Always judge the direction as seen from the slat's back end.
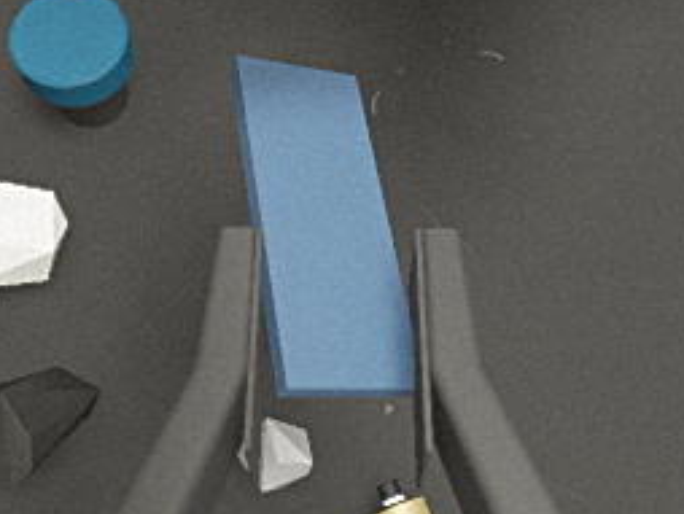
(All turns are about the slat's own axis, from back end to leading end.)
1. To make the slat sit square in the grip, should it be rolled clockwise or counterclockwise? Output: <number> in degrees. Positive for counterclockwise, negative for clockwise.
25
